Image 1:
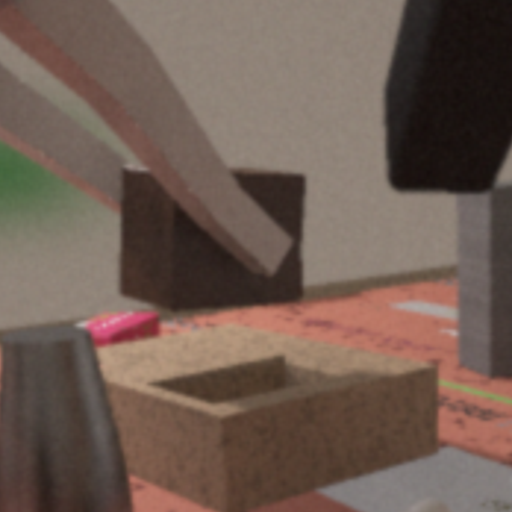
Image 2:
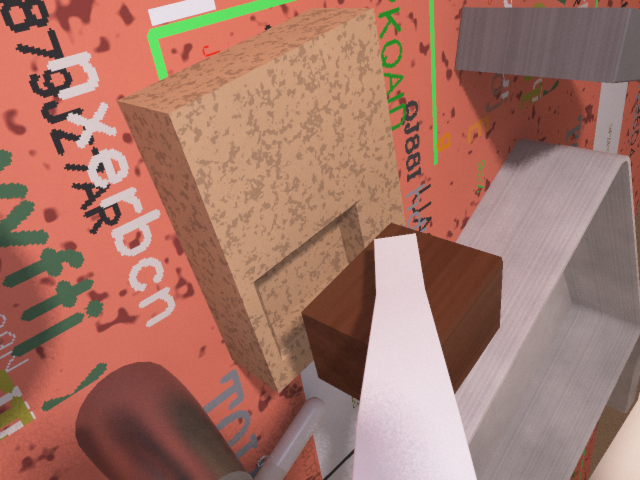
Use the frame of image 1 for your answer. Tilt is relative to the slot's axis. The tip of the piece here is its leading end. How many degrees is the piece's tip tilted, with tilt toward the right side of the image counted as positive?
-6°
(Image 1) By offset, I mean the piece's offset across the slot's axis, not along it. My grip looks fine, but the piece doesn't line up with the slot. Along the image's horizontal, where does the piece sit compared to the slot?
To the left of it.
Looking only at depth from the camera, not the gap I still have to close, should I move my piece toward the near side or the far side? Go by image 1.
Toward the near side.
